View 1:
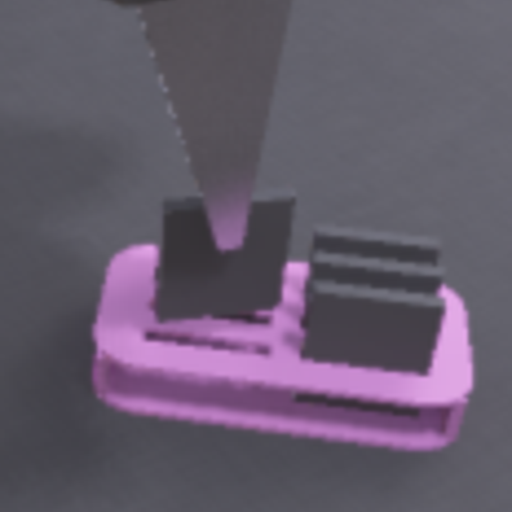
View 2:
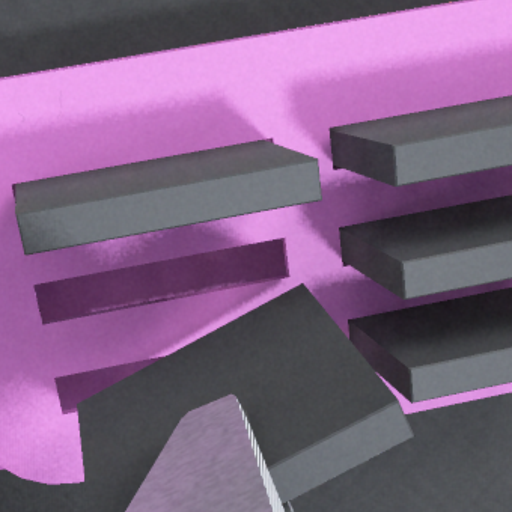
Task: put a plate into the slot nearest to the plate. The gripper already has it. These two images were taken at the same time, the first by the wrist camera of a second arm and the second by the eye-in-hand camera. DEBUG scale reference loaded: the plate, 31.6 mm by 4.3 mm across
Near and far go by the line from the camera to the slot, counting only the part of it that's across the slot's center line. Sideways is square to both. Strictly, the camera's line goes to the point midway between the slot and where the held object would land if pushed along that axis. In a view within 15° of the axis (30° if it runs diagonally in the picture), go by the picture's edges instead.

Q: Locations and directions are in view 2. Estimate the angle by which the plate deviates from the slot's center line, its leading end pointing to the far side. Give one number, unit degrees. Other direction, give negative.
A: -4

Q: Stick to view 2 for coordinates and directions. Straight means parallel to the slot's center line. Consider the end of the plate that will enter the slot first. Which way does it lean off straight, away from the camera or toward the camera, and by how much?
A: Toward the camera, 4°

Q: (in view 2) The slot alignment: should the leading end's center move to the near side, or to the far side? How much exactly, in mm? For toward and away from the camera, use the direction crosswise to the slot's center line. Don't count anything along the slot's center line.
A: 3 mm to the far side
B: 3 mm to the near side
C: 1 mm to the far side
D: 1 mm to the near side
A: A

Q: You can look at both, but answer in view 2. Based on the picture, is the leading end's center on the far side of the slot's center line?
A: No

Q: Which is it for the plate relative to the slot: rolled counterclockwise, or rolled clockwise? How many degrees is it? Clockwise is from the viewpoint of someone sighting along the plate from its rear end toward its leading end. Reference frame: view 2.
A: 19° counterclockwise

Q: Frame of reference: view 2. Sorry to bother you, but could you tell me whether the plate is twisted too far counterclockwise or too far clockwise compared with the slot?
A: Counterclockwise

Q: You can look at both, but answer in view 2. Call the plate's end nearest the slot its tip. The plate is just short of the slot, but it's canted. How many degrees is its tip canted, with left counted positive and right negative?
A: -3°

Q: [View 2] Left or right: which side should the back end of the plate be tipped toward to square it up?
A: Right

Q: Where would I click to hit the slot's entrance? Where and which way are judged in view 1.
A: (207, 341)

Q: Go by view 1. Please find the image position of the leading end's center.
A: (217, 311)

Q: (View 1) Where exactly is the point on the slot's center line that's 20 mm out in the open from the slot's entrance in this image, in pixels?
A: (215, 279)

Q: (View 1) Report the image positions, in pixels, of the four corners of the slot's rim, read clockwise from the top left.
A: (144, 327), (271, 343), (271, 356), (142, 340)

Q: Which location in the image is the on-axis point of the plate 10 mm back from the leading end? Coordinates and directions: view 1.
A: (220, 281)

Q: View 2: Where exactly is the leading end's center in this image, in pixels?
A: (196, 357)

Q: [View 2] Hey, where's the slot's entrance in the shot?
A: (179, 372)

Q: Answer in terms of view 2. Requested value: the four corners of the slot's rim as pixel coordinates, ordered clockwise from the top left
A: (54, 377), (296, 329), (300, 366), (62, 414)

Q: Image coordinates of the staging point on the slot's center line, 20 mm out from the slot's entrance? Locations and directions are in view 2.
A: (205, 422)

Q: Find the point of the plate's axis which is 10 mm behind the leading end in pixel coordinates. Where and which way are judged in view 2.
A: (208, 388)

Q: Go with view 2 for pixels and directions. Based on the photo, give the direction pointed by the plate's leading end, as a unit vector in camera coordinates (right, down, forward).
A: [-0.15, -0.45, 0.88]

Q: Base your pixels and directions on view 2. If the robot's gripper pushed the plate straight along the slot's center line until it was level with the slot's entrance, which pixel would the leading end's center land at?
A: (187, 342)

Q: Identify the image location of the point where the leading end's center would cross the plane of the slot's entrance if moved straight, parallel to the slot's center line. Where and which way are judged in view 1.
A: (214, 333)

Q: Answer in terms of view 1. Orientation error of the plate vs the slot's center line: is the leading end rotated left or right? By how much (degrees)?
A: 2° right
